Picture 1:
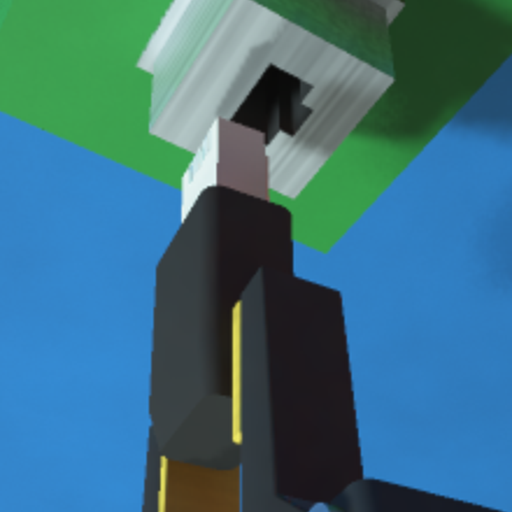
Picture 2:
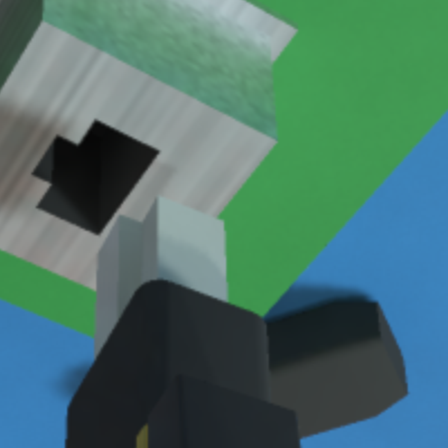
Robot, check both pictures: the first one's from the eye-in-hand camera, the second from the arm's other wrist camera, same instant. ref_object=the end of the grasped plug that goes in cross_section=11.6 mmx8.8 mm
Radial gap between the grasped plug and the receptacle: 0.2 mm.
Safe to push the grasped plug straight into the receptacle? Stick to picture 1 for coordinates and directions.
No. Tilt the grasped plug's tail end 3.0° closer to the camera, pivoting on its leading end. Roll it 5.6° clockwise, as seen from its tail end. Shift the grasped plug 0.0062 m right. Then push it straight in.
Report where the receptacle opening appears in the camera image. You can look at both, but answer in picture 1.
[268, 106]
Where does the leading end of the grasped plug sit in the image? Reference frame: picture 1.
[222, 154]
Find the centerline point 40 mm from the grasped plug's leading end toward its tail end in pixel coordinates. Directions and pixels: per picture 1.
[220, 409]
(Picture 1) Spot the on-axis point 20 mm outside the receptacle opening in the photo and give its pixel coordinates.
[271, 208]
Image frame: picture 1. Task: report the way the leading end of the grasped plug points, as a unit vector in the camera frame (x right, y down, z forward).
[-0.02, -0.86, 0.51]
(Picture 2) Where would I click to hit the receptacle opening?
[97, 179]
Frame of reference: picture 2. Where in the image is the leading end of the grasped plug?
[163, 253]
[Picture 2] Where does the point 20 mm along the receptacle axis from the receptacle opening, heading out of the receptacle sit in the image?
[93, 330]
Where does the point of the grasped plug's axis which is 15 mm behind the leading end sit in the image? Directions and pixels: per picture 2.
[163, 366]
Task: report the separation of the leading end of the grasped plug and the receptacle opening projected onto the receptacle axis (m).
0.0100 m
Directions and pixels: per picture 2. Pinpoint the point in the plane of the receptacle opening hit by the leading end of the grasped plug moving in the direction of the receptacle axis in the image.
[162, 181]
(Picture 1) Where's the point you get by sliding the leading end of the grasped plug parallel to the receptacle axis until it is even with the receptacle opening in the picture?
[223, 105]
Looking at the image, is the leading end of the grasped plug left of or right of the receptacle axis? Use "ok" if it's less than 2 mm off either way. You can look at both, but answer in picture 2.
Right
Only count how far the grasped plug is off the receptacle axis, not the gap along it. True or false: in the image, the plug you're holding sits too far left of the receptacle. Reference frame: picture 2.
False
